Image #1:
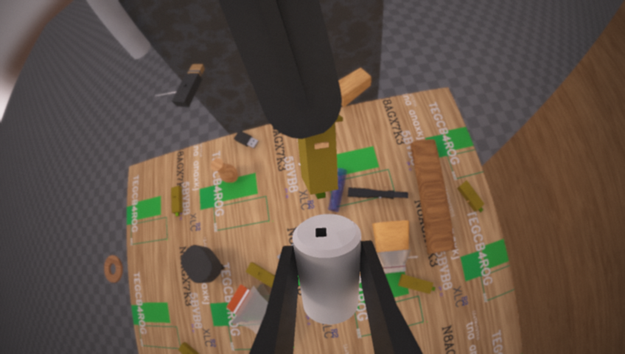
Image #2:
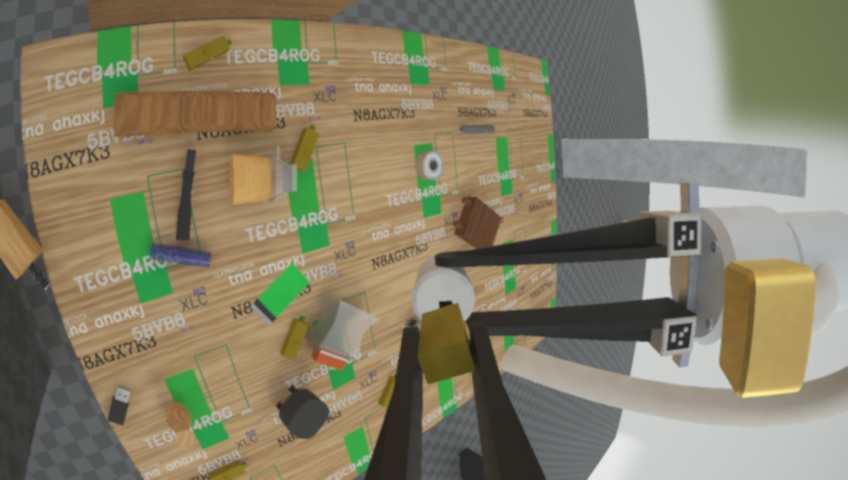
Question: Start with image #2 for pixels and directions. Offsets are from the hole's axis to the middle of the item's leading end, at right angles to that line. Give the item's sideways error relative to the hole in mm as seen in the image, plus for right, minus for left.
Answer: -1.1 mm
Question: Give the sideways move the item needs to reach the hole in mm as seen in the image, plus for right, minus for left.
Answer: +1.1 mm
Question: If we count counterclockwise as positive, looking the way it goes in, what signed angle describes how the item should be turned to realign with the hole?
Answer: -14°
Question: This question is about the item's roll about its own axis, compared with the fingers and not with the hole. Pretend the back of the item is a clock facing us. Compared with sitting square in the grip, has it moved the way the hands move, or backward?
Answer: It has moved backward, 14°.
